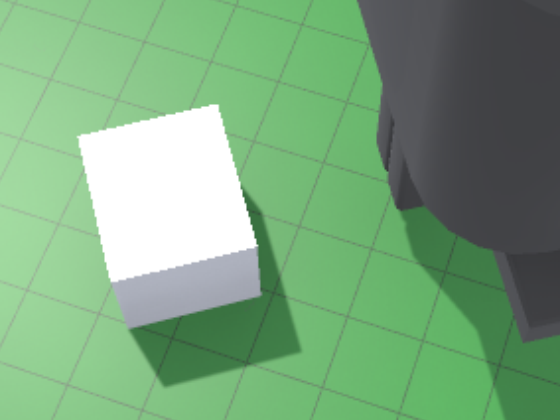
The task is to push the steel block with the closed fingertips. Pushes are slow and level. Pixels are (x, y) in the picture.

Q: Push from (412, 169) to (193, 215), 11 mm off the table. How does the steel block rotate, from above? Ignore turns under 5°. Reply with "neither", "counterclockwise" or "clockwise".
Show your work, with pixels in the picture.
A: In the picture, it goes mostly left.
The center of mass is at (171, 218).
The push's line passes through the center of mass.
Pushing left, through the center of mass, slides it with almost no turn.
Answer: neither
